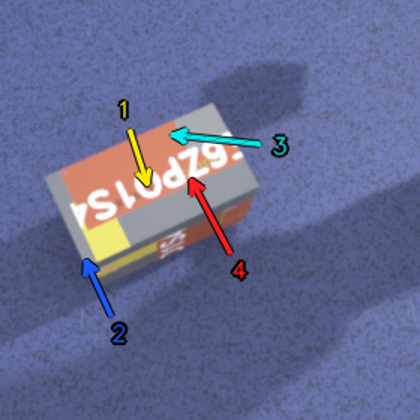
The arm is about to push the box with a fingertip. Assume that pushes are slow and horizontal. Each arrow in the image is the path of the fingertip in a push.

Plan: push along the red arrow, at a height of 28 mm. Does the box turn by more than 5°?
Yes.
